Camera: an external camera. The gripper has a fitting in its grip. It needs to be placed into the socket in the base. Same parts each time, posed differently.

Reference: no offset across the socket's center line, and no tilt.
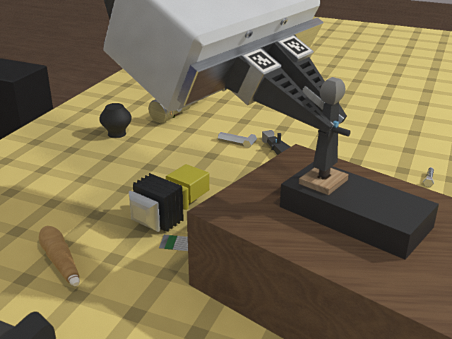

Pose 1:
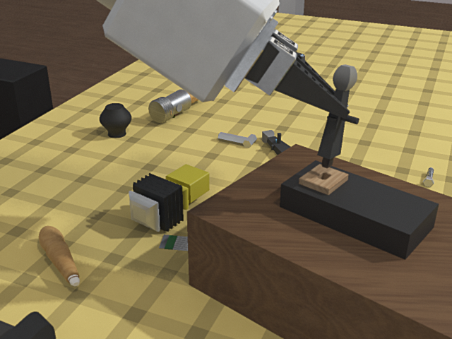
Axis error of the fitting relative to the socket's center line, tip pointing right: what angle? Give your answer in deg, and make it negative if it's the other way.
-6

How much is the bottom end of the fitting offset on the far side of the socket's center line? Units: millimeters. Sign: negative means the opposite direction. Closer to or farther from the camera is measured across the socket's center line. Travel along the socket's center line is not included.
2

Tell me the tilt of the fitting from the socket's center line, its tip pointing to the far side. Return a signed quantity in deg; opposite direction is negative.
-9
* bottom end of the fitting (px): (326, 166)
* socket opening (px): (324, 175)

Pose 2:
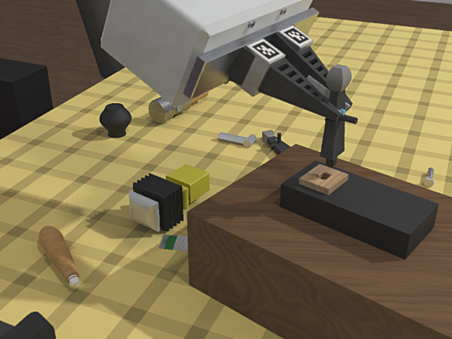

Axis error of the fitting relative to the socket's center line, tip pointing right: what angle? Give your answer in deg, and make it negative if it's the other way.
1

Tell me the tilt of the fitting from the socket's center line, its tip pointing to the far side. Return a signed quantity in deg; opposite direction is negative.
0
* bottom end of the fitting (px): (331, 165)
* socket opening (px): (324, 175)

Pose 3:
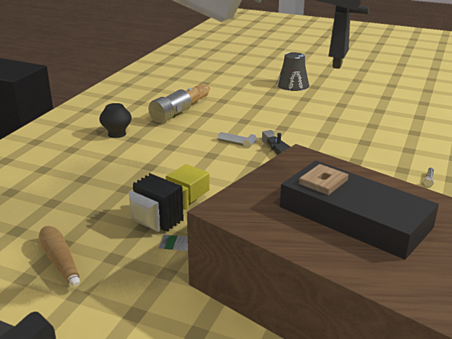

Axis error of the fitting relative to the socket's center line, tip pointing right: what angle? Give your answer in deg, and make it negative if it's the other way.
0

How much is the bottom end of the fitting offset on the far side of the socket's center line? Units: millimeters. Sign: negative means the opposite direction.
2

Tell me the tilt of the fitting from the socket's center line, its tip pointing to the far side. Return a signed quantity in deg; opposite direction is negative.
0
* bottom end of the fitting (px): (337, 67)
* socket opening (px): (324, 175)

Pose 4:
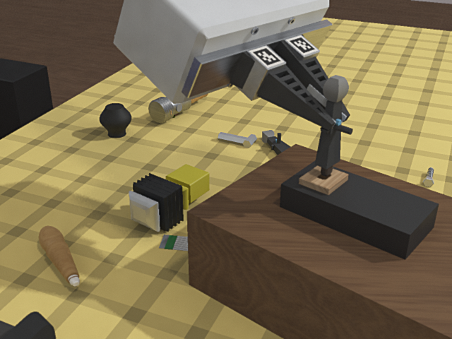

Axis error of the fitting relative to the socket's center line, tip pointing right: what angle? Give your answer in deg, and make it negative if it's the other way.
-1

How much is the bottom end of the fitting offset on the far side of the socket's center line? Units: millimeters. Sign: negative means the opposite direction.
2

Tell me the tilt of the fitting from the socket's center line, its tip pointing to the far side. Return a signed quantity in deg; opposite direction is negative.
-2
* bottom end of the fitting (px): (326, 174)
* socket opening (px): (324, 175)

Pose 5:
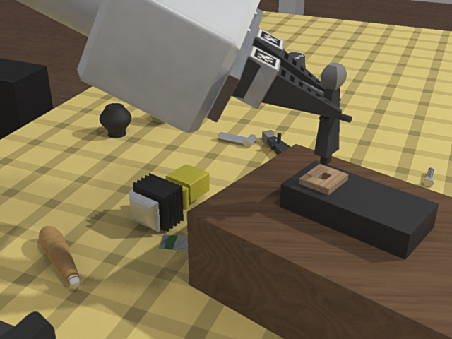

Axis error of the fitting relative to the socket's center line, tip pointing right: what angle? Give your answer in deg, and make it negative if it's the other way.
0

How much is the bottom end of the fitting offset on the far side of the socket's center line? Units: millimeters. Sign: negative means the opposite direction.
0

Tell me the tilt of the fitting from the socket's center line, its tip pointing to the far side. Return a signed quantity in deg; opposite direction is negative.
0
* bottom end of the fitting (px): (325, 163)
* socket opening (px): (324, 175)

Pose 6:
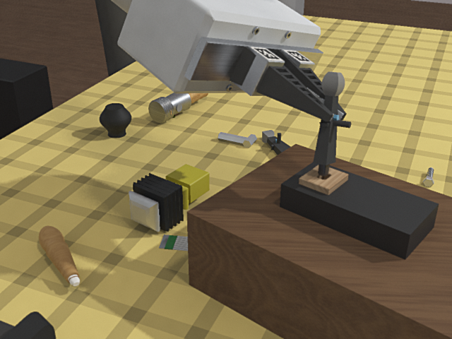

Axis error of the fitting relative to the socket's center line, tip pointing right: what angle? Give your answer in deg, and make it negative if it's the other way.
-1

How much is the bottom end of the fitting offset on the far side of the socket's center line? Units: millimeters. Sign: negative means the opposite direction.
-1

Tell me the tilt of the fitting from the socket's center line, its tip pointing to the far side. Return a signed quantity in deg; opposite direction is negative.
-18
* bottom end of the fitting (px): (323, 175)
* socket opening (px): (324, 175)

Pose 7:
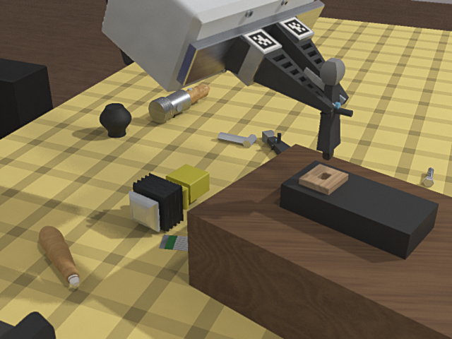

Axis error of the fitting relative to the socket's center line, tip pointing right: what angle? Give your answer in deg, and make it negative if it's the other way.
2

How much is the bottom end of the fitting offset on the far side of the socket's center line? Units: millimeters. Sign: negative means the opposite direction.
2

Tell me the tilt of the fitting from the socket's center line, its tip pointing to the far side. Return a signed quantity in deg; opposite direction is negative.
2
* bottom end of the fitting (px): (327, 157)
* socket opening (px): (324, 175)
